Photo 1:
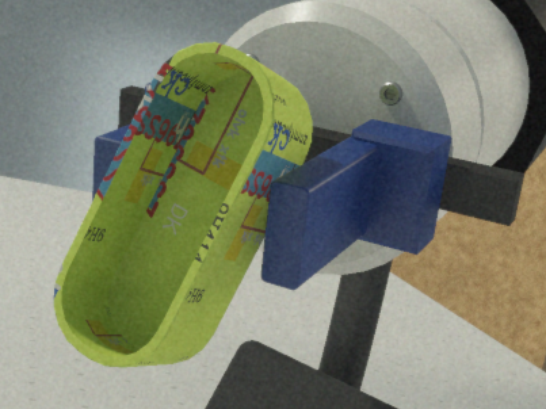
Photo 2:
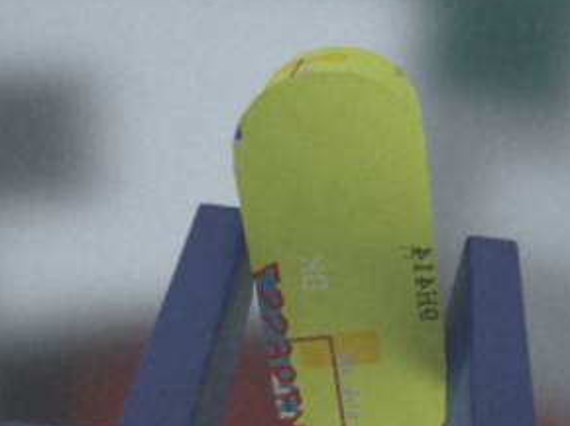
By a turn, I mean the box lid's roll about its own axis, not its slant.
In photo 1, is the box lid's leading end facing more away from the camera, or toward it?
Toward
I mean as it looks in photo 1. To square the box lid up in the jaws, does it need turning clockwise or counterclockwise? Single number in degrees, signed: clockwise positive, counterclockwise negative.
-13
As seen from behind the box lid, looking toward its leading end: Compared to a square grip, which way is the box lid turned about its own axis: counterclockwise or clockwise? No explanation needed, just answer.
Counterclockwise
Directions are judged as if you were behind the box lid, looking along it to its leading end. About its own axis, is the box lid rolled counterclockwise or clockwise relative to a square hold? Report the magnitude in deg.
Counterclockwise, 13°
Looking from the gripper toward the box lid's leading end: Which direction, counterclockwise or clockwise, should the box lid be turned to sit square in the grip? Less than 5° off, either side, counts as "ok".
Clockwise
